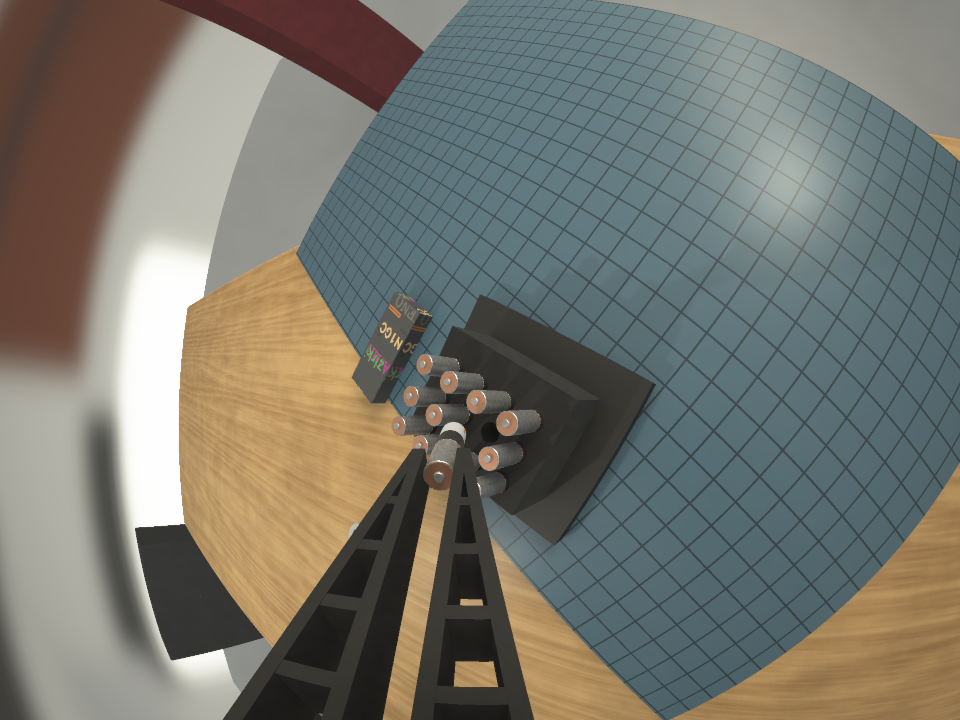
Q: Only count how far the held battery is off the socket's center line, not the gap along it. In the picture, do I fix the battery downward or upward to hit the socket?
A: Fix it downward in the picture.
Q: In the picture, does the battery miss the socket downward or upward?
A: It misses upward in the picture.
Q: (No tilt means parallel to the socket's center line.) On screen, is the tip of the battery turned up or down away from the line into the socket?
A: up
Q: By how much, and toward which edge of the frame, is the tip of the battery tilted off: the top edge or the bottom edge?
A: 17° toward the top edge
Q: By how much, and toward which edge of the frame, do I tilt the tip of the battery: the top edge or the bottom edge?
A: 17° toward the bottom edge
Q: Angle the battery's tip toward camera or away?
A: toward
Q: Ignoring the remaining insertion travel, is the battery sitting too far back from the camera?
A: No.
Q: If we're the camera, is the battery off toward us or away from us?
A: toward us
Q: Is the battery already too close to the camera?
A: Yes
